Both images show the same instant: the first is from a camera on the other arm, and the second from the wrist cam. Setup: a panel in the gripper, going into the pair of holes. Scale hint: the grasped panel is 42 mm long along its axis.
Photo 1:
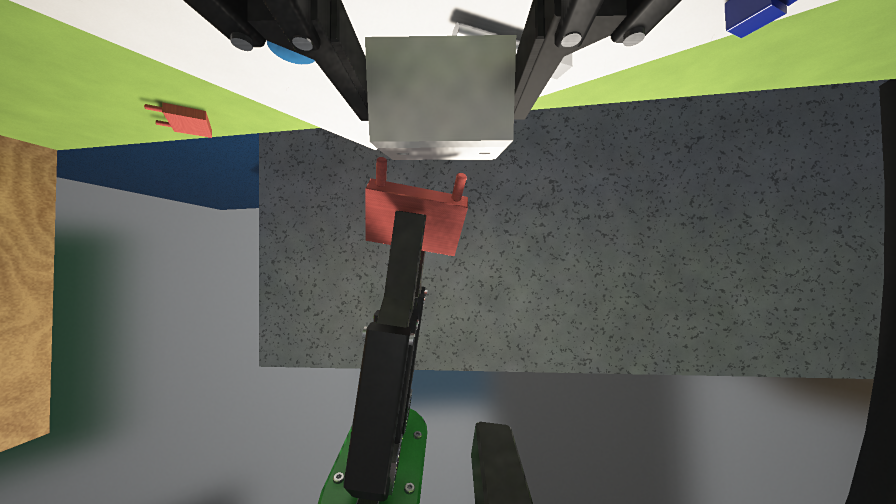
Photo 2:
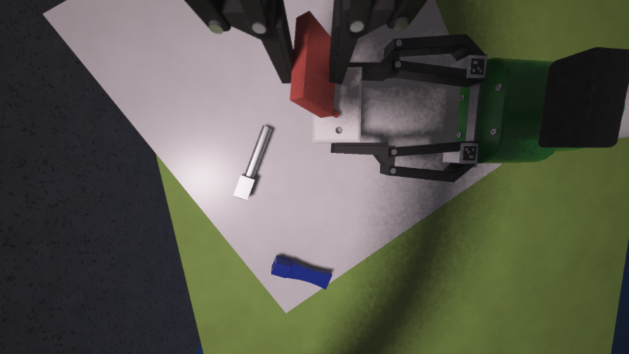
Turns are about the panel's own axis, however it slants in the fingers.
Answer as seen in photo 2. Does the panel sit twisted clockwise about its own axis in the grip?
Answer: Yes
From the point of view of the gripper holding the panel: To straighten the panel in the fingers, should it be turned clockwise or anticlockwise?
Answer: Anticlockwise
